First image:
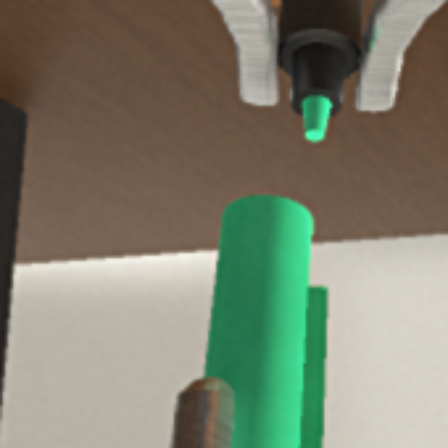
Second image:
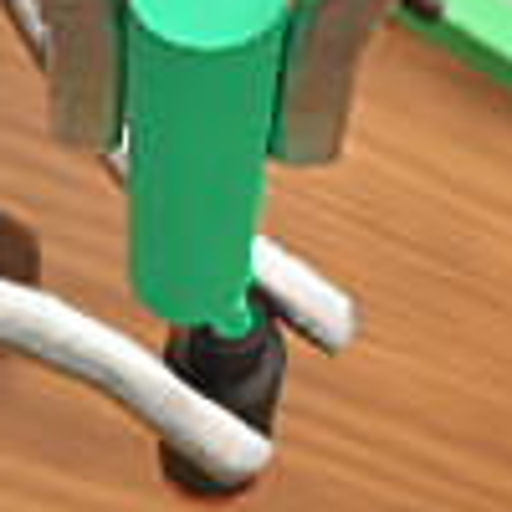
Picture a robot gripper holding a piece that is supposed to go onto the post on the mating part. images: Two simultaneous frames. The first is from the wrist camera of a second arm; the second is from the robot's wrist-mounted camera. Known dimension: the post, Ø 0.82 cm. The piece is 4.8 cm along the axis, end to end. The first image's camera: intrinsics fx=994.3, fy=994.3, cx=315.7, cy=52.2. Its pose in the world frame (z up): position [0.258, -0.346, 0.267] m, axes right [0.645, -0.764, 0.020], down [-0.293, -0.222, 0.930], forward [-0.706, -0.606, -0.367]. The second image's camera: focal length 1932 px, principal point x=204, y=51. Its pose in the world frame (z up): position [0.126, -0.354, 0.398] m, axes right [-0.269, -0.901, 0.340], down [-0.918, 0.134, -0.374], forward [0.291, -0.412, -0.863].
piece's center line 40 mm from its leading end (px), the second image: x=203, y=38

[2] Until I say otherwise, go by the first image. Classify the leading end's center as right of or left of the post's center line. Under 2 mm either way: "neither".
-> left

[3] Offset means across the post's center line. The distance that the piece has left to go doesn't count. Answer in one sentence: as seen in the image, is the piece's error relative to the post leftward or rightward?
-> Its error is leftward.
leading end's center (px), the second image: x=187, y=267
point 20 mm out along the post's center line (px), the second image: x=244, y=210
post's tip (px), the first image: x=314, y=135
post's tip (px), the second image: x=232, y=298

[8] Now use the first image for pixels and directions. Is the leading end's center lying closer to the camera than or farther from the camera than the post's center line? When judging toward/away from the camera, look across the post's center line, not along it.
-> closer
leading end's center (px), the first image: x=267, y=217
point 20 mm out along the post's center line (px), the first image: x=307, y=266
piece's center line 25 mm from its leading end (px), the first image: x=251, y=413
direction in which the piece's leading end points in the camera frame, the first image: [0.04, -0.76, 0.65]
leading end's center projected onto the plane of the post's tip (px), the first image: x=275, y=123
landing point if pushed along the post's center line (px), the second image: x=182, y=329

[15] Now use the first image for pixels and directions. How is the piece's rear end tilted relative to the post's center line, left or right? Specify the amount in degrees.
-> 0°
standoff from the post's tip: 15 mm
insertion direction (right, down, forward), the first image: [0.04, -0.77, 0.64]

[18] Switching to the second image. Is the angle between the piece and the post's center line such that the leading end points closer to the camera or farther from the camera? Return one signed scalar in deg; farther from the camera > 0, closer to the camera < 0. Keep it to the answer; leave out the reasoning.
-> -1

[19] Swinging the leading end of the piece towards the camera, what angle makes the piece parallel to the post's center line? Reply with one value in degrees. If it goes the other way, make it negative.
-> -1
